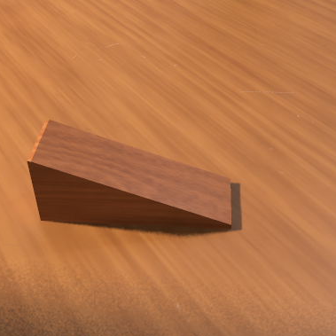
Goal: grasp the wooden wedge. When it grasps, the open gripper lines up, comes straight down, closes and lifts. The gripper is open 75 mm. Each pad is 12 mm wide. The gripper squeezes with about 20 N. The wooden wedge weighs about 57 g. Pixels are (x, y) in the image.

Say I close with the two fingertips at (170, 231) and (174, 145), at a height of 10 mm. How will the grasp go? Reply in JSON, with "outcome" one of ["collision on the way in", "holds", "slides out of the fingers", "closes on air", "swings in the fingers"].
{"outcome": "holds"}
